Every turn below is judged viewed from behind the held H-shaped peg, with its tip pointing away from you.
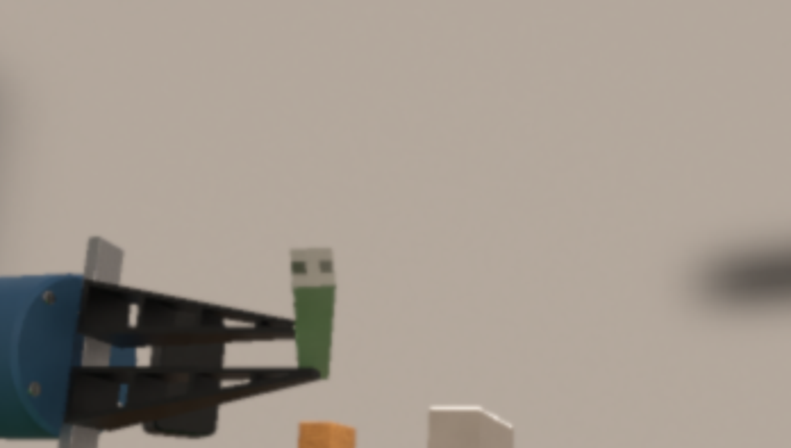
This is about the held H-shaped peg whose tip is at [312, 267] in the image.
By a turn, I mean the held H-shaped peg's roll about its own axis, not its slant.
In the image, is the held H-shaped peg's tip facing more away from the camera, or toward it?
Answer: toward
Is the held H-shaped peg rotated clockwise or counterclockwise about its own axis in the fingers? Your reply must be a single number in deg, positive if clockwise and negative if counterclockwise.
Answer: 9.3
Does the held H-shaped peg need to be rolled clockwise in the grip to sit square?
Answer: no
